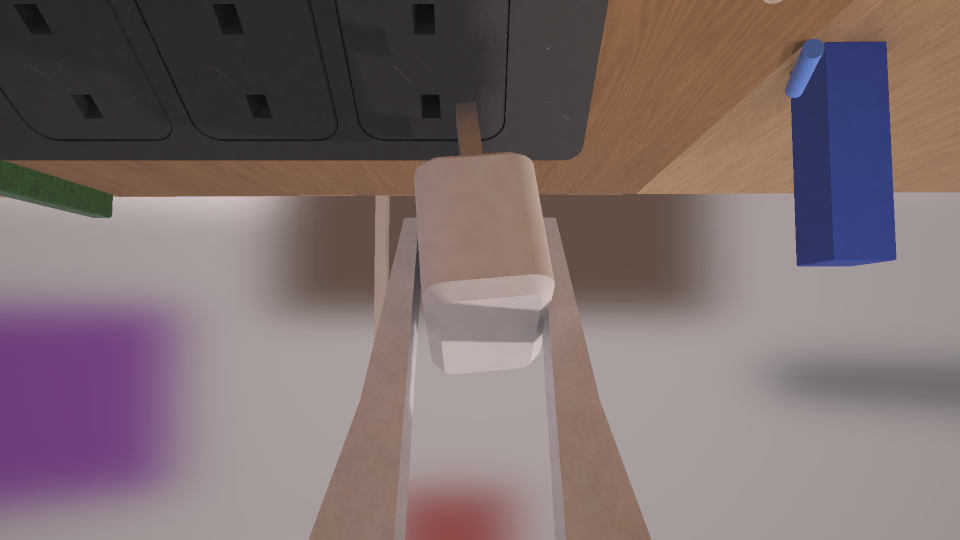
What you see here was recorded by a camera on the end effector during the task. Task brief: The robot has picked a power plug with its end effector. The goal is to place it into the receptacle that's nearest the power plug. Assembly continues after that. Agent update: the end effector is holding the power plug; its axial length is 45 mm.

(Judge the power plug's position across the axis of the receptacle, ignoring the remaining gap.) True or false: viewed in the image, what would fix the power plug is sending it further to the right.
False
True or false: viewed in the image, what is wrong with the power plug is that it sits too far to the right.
True
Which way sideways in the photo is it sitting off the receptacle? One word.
right
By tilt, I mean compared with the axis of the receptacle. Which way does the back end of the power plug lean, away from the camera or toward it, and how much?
Away from the camera, 6.2 degrees.
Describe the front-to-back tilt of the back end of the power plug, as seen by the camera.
Leaning away from the camera
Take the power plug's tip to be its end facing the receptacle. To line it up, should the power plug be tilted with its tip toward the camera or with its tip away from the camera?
Tilt it 6.2° with its tip away from the camera.
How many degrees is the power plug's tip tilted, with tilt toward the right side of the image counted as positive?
-6.2°
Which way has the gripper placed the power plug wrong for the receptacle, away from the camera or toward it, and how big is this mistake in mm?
Away from the camera, 10.0 mm.
